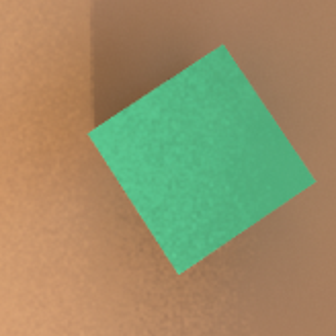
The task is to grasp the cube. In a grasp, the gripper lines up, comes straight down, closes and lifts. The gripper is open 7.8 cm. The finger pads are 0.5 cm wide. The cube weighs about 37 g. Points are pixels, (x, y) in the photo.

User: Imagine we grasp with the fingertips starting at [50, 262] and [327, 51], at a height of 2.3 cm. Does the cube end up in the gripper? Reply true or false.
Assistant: true
